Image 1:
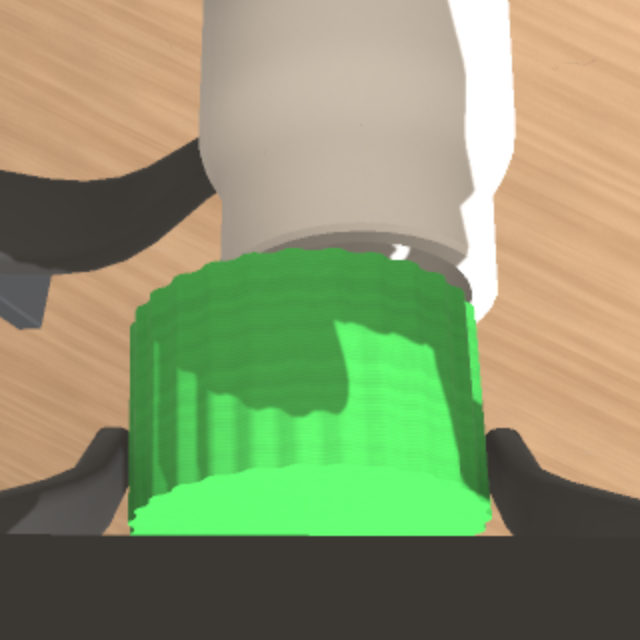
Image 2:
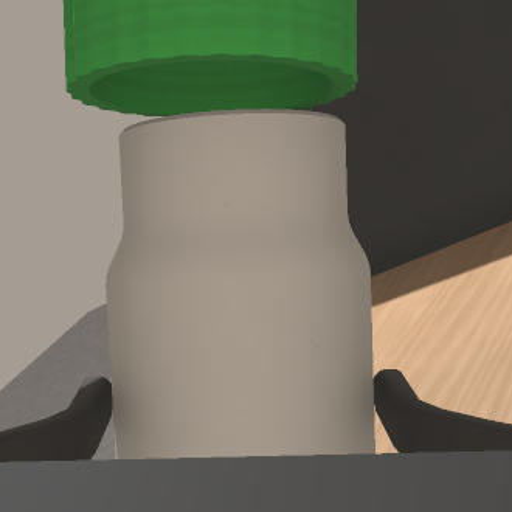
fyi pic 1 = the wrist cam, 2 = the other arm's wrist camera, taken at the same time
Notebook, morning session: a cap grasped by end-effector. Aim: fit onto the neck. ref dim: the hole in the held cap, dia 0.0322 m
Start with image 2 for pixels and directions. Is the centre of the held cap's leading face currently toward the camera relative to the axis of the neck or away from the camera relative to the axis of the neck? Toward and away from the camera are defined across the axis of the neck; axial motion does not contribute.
toward
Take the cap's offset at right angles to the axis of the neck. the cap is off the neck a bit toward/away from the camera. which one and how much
toward, 5.5 mm
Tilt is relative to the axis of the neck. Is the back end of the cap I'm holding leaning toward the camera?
No.
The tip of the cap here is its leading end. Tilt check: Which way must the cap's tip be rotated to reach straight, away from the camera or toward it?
The tip must be rotated 1.7° away from the camera.
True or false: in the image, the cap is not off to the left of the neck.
False
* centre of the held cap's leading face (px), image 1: (303, 333)
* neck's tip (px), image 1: (357, 300)
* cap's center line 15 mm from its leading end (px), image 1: (307, 460)
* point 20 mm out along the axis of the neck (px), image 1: (359, 467)
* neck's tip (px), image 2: (231, 128)
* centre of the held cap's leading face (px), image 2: (211, 90)
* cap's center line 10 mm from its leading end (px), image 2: (210, 12)
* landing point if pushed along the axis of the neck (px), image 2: (212, 122)
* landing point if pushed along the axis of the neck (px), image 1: (303, 300)
